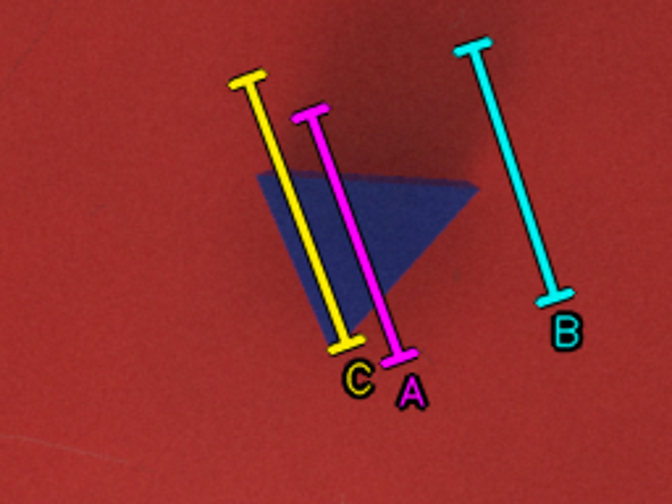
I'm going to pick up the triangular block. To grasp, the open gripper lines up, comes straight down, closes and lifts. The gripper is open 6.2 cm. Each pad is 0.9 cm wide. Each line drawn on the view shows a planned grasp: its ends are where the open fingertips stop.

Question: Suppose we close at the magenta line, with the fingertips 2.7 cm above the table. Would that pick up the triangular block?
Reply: Yes.
